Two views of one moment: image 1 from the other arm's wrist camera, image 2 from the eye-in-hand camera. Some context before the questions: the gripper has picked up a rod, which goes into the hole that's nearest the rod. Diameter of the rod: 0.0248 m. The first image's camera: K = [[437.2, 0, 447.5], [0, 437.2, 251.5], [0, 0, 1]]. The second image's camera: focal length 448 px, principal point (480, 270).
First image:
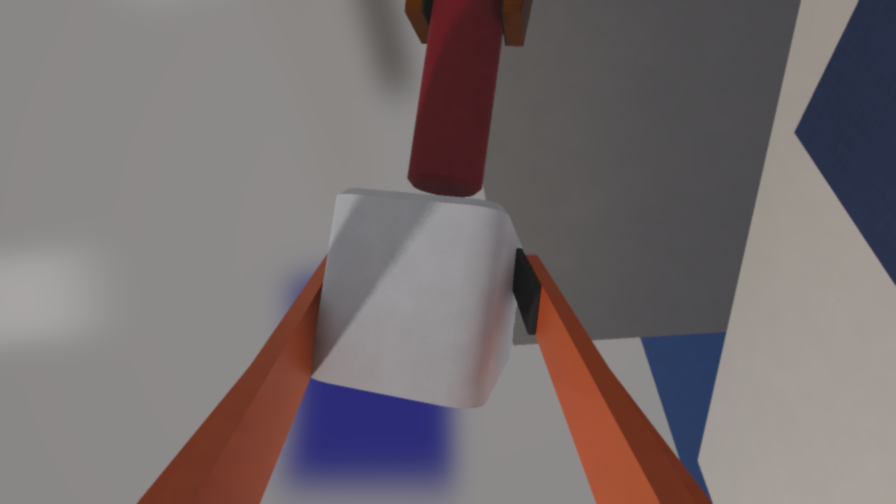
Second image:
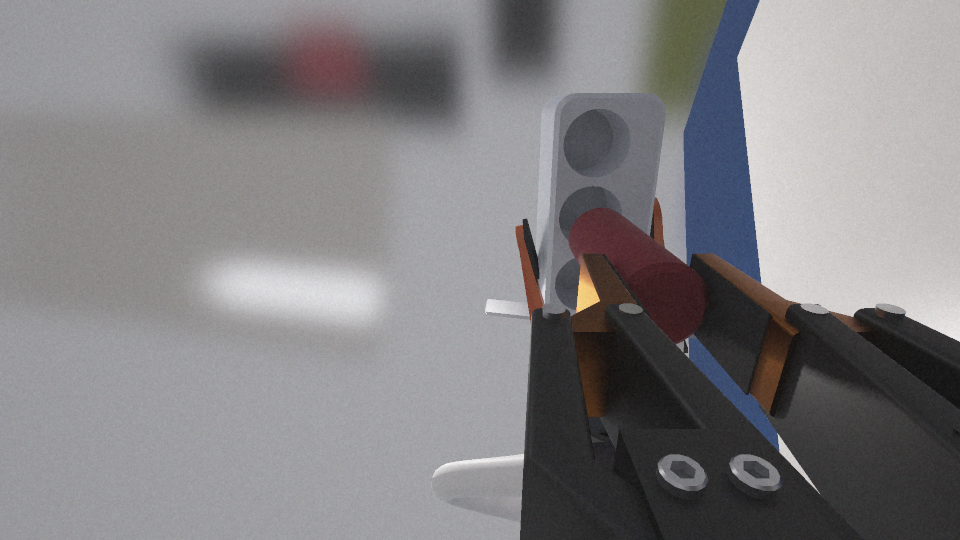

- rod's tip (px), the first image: (443, 189)
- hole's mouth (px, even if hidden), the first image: (439, 222)
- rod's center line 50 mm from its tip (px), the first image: (464, 44)
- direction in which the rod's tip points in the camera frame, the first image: [-0.14, 0.99, -0.07]
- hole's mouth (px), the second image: (590, 217)
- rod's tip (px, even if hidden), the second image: (598, 236)
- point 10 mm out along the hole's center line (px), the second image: (596, 223)
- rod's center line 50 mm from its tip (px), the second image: (637, 280)
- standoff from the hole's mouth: 10 mm
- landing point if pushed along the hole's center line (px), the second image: (592, 230)
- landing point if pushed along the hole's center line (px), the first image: (439, 220)

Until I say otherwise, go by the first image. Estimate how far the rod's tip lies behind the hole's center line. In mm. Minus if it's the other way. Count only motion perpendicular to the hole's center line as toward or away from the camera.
-6

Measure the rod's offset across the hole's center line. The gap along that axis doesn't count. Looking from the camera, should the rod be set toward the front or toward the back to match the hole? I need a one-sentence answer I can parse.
It should be set toward the back.

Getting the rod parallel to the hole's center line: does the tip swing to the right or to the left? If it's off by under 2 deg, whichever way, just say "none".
none

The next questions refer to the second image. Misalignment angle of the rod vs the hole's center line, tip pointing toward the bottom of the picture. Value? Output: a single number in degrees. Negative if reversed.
0
